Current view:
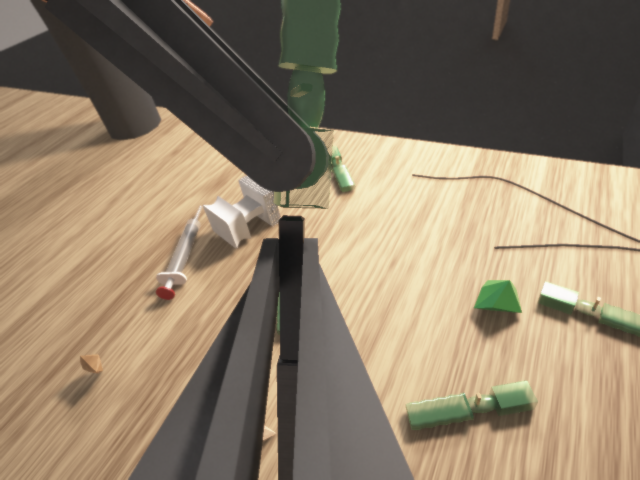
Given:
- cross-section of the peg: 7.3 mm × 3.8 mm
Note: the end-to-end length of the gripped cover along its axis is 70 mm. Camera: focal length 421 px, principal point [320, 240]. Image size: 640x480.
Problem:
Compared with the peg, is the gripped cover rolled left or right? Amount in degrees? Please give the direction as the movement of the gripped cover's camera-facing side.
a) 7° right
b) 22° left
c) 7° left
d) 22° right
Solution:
d
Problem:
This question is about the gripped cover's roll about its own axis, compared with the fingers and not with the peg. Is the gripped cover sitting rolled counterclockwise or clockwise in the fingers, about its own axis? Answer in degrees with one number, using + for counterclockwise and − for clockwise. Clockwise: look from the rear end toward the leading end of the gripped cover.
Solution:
30
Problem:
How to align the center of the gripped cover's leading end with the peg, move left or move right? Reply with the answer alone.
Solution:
Left
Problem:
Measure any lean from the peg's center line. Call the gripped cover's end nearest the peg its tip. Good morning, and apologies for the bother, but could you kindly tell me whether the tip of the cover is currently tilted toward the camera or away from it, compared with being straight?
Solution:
Toward
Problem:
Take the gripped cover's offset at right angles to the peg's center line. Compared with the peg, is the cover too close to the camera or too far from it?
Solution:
Too close
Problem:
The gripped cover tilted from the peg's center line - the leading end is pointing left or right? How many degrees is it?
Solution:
3° left
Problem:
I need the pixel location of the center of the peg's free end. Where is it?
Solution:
[291, 216]
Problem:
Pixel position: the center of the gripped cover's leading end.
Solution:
[300, 206]
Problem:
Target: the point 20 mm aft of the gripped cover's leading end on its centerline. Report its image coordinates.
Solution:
[304, 131]
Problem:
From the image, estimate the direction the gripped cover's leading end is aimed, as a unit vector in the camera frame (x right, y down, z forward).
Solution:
[-0.06, 0.98, 0.17]
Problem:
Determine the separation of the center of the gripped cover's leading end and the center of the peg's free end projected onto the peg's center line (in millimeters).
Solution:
4.2
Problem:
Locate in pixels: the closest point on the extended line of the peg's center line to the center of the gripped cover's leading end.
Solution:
[291, 202]
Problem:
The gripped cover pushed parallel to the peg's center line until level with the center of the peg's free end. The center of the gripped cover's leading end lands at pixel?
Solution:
[300, 221]
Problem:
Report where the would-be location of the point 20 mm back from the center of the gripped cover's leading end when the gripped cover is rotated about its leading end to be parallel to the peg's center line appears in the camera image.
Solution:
[301, 131]
